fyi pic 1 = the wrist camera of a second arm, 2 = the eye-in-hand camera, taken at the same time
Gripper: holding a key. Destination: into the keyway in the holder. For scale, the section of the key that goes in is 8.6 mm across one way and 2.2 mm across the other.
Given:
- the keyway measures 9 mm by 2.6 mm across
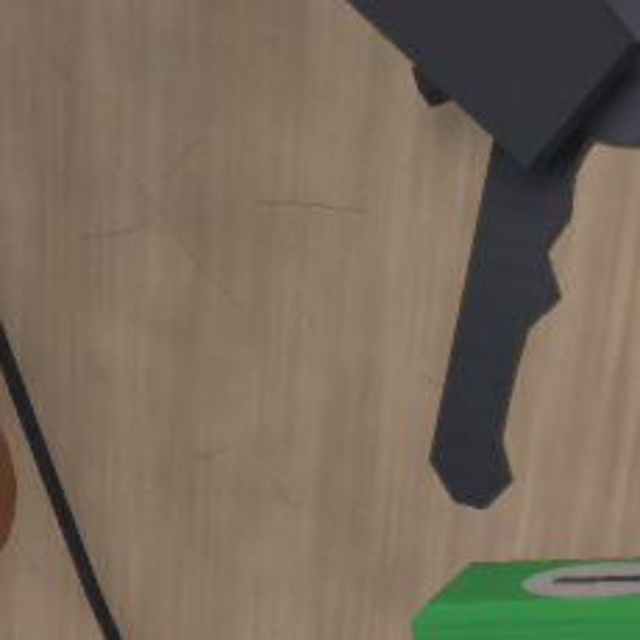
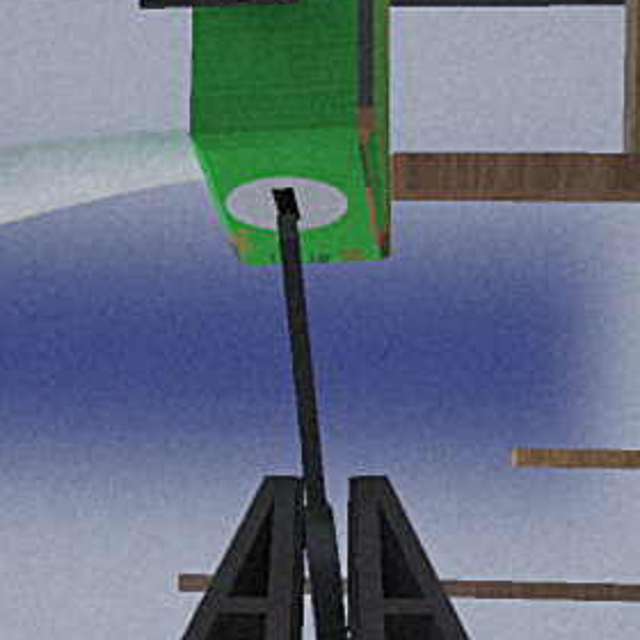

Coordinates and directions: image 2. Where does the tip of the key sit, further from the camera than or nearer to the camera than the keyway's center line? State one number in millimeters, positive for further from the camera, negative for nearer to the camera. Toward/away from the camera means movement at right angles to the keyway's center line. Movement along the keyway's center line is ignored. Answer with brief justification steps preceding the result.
Image 2: tip at [286, 215], keyway at [286, 204]
Image 1: tip at [470, 505], keyway at [602, 579]
Let g be the gap along the axis, d the offset away from image 2's camera, and s the offset to the right in image 2
s ≈ 0.0 mm
In image 2 it looks 1.2 mm out along the axis: 0.91 g + 0.42 d = 1.2
In image 1 it looks -11.5 mm across the axis (right is positive): 0.96 d + 0.28 s = -11.5
Solving: g = 6.8 mm, d = -12.0 mm
Answer: -12.0
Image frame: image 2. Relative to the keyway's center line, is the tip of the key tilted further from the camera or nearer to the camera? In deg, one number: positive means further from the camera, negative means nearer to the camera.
-16
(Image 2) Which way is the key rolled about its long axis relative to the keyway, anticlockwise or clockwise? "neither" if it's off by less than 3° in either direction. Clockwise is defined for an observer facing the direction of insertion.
Clockwise
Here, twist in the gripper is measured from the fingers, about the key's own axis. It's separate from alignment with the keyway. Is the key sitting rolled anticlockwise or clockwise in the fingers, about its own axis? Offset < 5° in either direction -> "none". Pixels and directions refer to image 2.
none
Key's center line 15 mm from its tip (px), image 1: [505, 337]
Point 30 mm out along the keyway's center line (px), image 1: [577, 223]
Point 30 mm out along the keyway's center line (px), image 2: [283, 447]
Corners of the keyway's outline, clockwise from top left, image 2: [270, 188], [293, 187], [301, 219], [280, 220]
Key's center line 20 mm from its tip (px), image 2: [304, 396]
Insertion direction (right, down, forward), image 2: [0.01, -0.97, 0.22]
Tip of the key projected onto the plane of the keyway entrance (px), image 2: [286, 158]
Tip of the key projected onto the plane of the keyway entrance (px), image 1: [477, 580]
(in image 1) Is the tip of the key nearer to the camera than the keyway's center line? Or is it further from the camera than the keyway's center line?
Further
